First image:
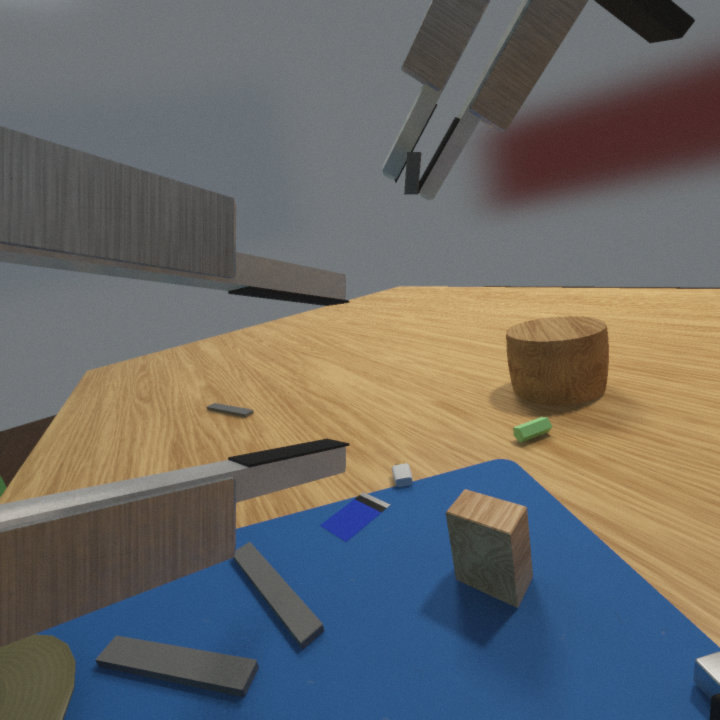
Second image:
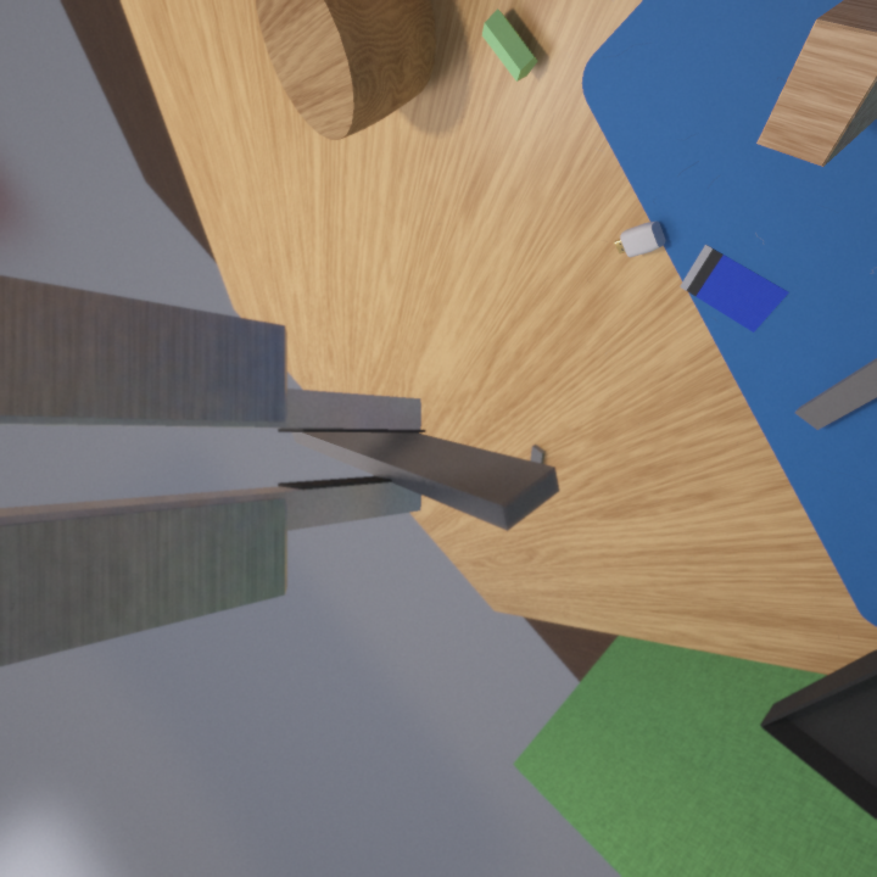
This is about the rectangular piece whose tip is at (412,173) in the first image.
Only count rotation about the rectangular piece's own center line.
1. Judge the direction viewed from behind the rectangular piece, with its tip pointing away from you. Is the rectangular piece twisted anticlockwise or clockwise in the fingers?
Clockwise
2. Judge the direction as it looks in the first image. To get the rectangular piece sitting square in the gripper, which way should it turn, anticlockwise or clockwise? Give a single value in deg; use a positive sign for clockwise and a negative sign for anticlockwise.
25
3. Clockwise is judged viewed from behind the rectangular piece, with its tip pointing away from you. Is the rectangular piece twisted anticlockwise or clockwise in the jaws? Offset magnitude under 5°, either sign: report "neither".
Clockwise
